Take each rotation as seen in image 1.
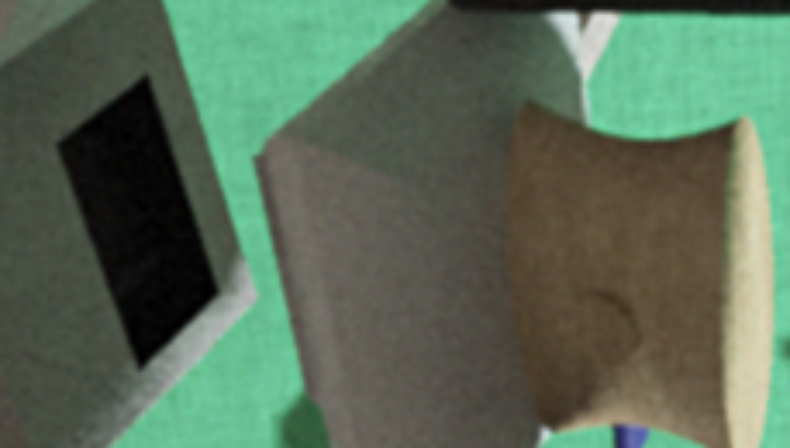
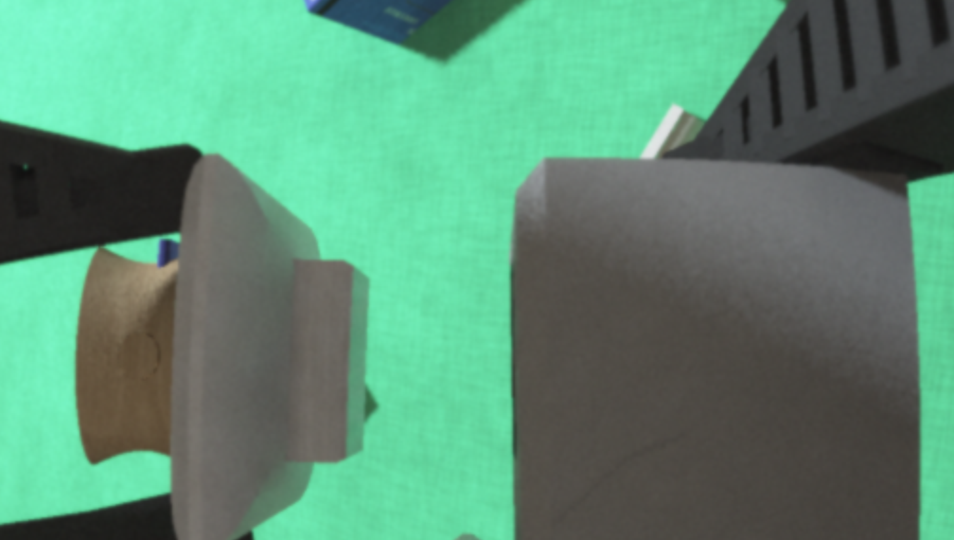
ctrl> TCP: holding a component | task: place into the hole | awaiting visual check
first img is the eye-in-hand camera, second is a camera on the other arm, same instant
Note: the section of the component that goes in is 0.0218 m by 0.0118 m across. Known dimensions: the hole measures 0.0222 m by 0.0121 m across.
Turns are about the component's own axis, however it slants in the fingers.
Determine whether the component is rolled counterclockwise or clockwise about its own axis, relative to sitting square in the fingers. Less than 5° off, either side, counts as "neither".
Counterclockwise
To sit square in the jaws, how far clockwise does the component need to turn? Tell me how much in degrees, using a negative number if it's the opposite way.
22
